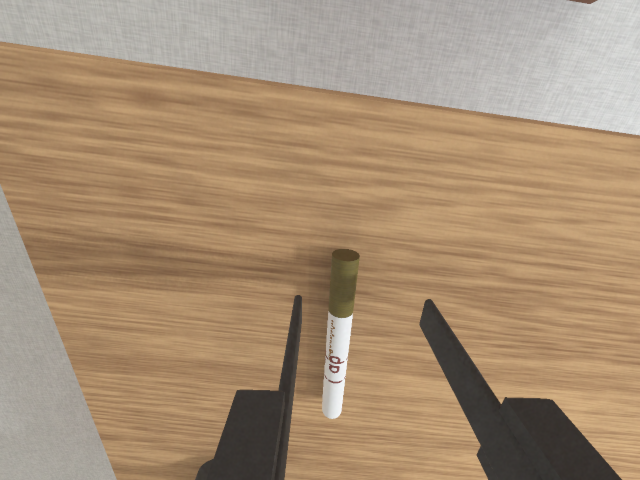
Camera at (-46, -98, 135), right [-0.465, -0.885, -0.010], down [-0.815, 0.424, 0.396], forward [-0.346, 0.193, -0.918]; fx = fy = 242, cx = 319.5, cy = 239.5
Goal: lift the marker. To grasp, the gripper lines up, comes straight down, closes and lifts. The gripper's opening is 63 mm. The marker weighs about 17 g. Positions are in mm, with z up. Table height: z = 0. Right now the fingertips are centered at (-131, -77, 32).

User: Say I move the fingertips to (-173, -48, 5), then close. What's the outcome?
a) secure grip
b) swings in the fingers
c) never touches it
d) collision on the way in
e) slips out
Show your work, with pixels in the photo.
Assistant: Open fingertips: (297, 341) and (386, 343)
Their height above the table: 5 mm
Way in: clear.
The fingers overlap it by 11 mm from their tips.
Width at the pads: 15 mm
Once gripped, the pads press on it head-on.
Weight: about 17 g
Center of mass: (337, 343), 1 mm horizontally from the middle of where it's gripped
The pads can hold that.
Answer: a

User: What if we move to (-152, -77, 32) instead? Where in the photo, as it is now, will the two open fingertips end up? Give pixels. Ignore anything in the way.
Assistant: (320, 335) and (433, 338)

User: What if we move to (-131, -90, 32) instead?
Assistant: (324, 298) and (445, 302)
